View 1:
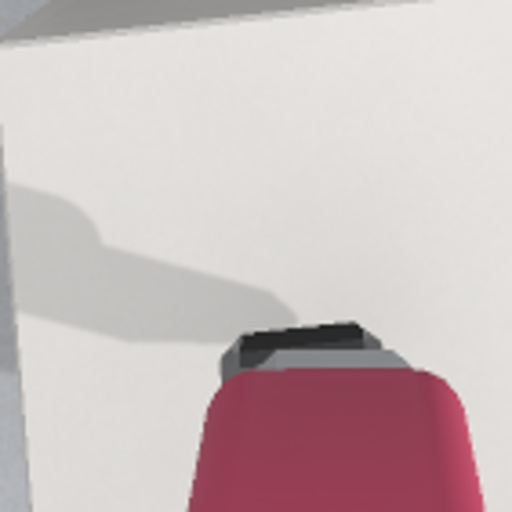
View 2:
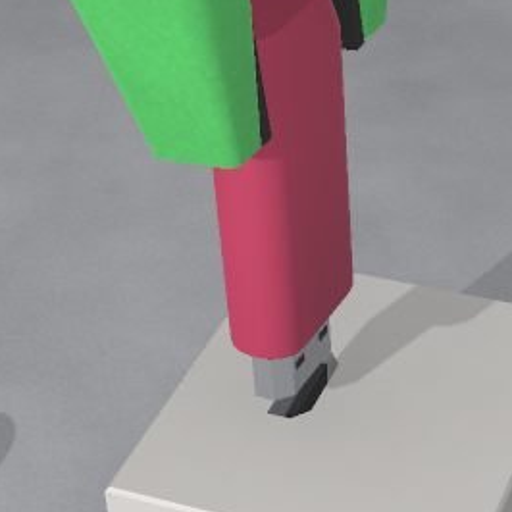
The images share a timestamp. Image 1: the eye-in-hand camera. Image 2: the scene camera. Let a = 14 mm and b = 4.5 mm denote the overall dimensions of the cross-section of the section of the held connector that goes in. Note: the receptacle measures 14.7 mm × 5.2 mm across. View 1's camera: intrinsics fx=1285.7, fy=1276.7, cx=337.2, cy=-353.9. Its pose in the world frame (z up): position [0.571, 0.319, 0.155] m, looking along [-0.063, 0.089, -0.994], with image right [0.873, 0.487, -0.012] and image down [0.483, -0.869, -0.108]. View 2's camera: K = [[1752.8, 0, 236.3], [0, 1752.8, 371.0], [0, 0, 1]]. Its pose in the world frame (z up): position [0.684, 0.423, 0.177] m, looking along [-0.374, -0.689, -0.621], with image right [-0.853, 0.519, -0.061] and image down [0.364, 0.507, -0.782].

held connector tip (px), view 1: [335, 375]
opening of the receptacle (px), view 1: [301, 357]
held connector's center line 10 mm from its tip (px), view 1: [335, 435]
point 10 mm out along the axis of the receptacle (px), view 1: [296, 411]
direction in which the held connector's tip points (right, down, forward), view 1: [-0.01, 0.09, 1.00]
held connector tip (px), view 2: [297, 369]
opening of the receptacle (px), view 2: [306, 383]
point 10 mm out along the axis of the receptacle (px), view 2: [303, 321]
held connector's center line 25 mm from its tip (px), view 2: [284, 204]
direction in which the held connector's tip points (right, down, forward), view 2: [0.08, 0.78, 0.63]
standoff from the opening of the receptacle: 4.7 mm
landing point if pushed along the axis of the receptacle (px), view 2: [299, 398]
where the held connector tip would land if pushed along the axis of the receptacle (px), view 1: [335, 351]
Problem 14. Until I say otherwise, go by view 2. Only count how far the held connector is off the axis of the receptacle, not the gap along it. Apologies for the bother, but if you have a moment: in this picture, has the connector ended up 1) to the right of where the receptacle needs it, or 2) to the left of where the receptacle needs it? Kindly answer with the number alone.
2
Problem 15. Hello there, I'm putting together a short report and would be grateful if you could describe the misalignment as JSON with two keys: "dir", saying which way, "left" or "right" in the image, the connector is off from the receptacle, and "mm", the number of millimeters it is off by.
{"dir": "left", "mm": 1.0}
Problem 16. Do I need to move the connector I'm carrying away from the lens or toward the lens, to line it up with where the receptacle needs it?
I need to move it away from the lens.
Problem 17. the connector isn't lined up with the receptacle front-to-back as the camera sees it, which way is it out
forward, toward the camera
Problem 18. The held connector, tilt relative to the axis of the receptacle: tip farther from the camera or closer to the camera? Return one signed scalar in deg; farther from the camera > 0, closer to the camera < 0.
0
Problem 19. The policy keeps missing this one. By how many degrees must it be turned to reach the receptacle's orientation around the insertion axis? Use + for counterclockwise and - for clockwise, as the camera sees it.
6°
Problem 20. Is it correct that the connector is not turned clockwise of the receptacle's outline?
No
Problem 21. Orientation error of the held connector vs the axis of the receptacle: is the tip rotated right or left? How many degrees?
1° right
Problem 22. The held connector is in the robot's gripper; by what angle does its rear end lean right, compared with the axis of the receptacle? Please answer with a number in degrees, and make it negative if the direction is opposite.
-1
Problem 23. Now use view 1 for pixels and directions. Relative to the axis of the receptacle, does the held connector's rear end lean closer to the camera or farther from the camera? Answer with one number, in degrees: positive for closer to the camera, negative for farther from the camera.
-1
